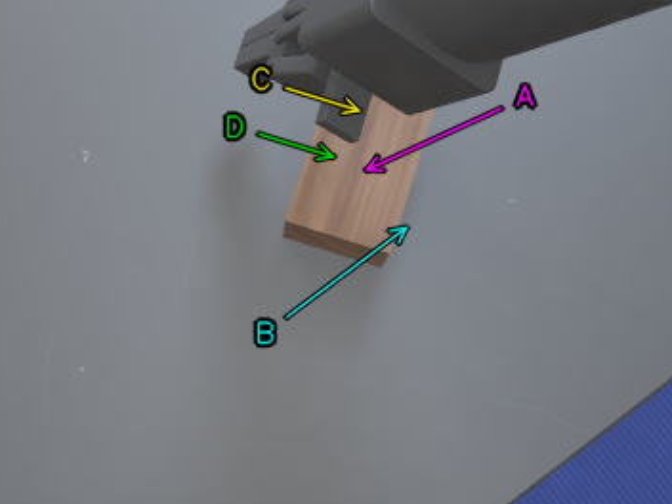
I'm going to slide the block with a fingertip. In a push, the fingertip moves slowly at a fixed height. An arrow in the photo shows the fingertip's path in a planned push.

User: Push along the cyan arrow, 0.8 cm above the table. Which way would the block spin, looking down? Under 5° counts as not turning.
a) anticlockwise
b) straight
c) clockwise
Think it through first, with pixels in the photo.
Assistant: The push goes from (286, 317) to (406, 227).
In the photo, it goes mostly right.
The center of mass is at (357, 172). Projected to the push's height, it's at (356, 176).
The push's line passes below the center of mass.
Pushing right, below the center of mass, turns it counterclockwise.
Answer: a
